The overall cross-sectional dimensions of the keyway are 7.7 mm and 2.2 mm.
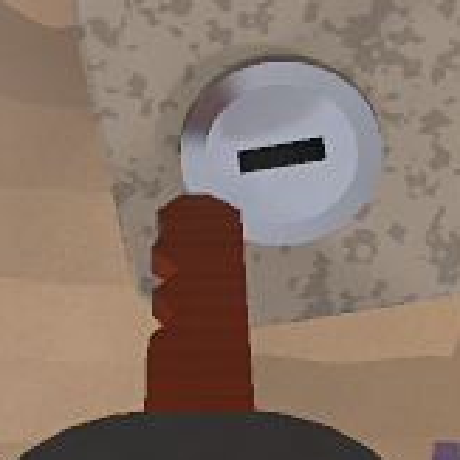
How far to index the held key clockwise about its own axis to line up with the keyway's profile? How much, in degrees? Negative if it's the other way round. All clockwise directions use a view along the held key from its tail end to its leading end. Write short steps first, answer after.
Across its leading end, its midline runs from (181, 203) to (208, 203)
Matched to the keyway, that would run from (182, 206) to (208, 201)
So it's rolled about 10° clockwise
=> -10

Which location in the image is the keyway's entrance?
(281, 155)

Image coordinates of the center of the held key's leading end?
(195, 203)

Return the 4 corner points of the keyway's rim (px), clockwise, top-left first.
(236, 150), (322, 136), (326, 159), (240, 173)

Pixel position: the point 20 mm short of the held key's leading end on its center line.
(197, 337)

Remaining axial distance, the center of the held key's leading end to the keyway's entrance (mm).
7.0 mm

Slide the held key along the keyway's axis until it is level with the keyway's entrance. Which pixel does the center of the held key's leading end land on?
(195, 165)
